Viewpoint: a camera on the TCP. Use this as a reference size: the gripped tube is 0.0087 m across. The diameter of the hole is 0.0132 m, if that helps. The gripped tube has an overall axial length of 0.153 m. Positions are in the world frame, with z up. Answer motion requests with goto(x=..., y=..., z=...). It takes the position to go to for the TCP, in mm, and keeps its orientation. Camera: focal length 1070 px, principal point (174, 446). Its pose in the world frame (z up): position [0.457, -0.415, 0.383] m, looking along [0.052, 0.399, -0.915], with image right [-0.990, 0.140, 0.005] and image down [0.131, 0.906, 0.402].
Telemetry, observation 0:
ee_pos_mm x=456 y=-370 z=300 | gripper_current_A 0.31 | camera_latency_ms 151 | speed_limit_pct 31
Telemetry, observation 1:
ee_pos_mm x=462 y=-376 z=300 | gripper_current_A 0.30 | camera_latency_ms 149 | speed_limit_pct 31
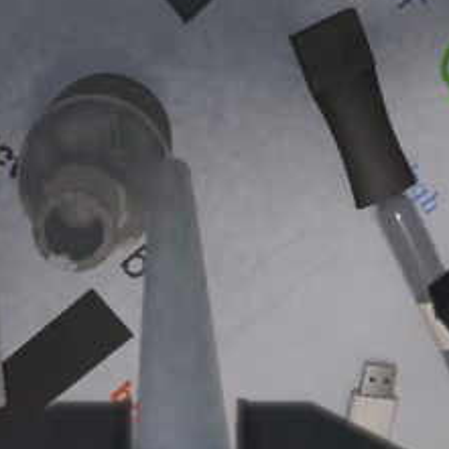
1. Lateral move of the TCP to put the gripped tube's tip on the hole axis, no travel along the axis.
goto(x=485, y=-366, z=300)

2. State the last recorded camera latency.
149 ms
